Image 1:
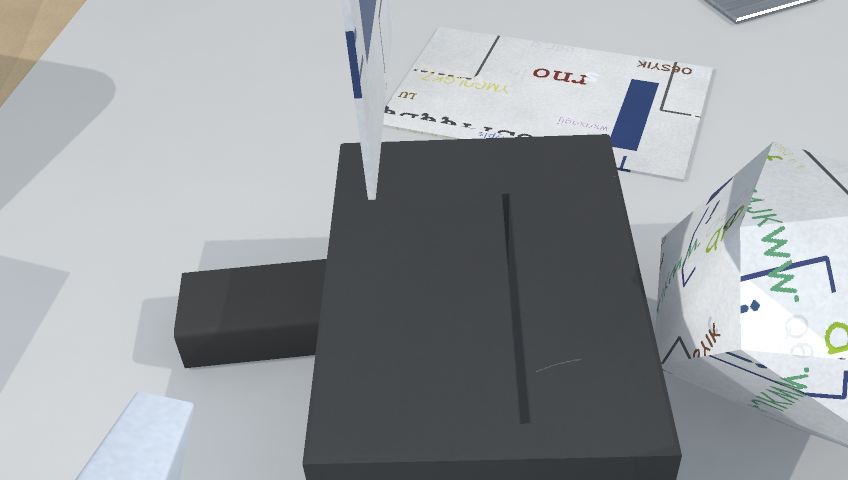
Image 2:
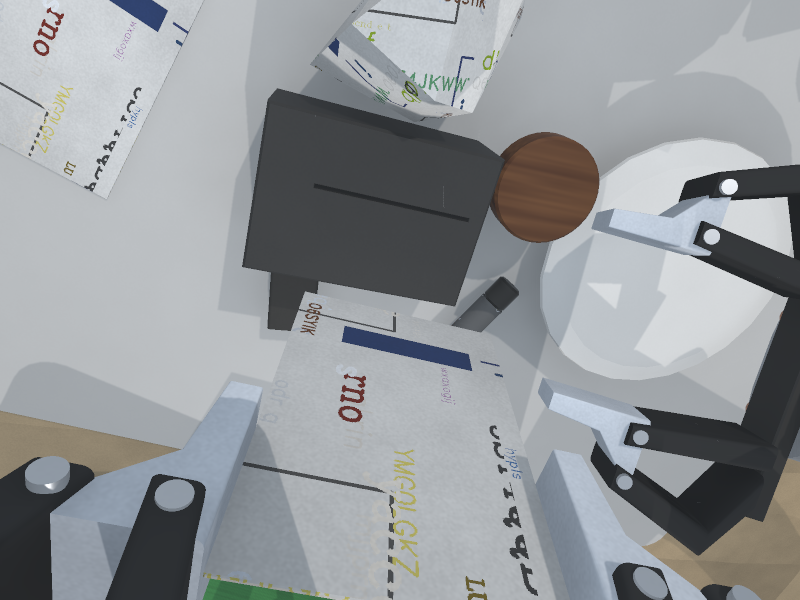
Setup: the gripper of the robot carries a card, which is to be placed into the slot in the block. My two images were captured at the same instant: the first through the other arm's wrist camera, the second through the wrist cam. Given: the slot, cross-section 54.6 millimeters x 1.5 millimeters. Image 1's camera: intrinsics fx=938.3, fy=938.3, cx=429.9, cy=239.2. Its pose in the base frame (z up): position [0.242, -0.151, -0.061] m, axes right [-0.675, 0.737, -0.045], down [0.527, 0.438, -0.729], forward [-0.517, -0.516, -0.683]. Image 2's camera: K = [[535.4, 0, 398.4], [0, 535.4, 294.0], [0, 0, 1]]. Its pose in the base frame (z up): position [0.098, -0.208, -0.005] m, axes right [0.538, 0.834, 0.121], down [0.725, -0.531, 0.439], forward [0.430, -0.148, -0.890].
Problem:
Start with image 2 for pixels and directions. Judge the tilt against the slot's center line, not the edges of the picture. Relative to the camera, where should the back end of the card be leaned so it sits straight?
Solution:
Away from the camera
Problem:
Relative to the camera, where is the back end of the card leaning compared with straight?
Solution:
Toward the camera
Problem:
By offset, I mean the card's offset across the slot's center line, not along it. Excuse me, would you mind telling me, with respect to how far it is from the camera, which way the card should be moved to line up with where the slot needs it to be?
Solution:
Nearer the camera
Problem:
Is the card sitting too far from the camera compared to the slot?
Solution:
Yes
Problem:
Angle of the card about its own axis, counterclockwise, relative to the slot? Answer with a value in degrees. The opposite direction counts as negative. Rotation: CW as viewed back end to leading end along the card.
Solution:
0
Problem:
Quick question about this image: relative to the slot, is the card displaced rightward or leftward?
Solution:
It's displaced leftward.
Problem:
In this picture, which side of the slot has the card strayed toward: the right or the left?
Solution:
It has strayed toward the left.
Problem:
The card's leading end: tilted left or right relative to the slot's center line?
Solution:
right
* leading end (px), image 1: (383, 94)
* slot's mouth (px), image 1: (514, 293)
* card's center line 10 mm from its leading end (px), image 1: (375, 29)
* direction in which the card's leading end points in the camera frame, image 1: [0.07, 0.80, 0.59]
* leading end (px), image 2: (399, 314)
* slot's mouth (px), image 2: (393, 203)
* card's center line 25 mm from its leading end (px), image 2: (399, 363)
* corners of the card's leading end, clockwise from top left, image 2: (310, 292), (485, 333), (484, 336), (309, 295)
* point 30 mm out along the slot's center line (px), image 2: (405, 233)
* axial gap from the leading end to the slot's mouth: 43.6 mm
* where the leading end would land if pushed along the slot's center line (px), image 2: (384, 256)
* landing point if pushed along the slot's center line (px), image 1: (403, 303)
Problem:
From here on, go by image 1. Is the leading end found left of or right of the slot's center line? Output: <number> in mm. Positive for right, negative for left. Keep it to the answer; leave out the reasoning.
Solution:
-19.5
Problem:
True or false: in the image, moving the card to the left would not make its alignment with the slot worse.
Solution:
False
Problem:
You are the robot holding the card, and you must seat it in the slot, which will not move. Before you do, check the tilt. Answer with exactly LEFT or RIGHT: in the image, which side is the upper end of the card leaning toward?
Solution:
LEFT
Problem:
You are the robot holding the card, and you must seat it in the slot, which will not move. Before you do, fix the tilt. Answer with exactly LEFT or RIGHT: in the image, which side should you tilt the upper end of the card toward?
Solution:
RIGHT
